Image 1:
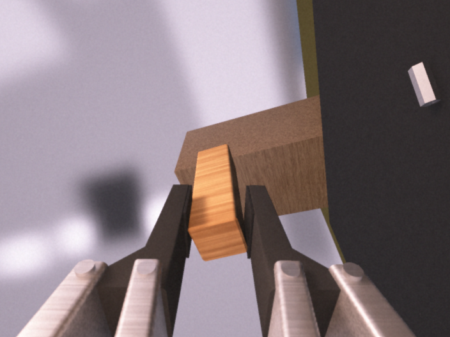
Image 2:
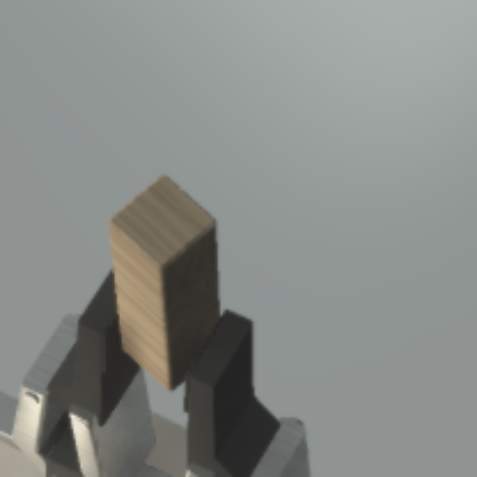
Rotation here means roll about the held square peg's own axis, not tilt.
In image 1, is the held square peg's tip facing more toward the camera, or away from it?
away
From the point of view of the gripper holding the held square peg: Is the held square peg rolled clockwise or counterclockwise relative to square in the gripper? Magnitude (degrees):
counterclockwise, 18°
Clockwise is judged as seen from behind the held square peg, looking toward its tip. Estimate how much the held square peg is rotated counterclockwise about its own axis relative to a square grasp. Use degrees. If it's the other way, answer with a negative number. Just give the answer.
18
